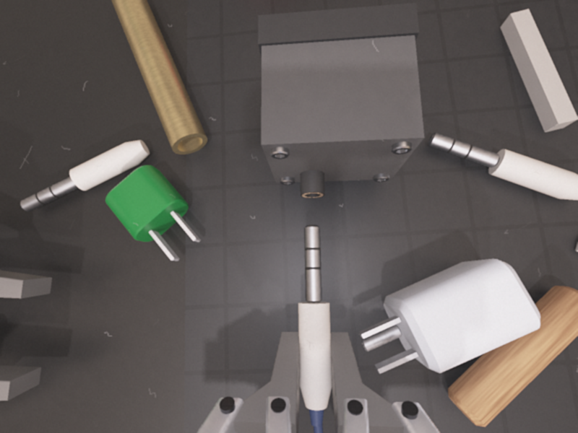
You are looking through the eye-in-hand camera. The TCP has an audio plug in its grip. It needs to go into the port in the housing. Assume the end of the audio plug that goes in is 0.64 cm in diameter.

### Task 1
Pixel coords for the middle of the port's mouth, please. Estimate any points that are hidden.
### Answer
[312, 195]
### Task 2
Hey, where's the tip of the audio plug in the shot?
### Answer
[311, 225]
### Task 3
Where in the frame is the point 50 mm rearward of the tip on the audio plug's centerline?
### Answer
[315, 358]
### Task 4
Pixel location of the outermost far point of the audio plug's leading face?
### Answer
[311, 226]
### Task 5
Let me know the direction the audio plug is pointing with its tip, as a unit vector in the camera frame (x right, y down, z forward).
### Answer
[-0.01, -0.98, 0.19]
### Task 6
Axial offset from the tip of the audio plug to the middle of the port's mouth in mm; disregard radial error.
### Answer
13 mm
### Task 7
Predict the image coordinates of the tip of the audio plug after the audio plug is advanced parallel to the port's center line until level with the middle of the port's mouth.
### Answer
[311, 195]
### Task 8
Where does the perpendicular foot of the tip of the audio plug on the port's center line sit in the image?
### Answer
[313, 225]
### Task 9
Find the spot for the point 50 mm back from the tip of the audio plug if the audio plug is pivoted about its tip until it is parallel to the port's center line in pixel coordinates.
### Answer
[315, 358]
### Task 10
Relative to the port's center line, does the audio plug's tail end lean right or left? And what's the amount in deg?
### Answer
0 degrees
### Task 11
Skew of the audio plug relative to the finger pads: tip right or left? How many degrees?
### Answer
0 degrees
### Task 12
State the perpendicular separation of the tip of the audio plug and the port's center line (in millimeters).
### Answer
1 mm
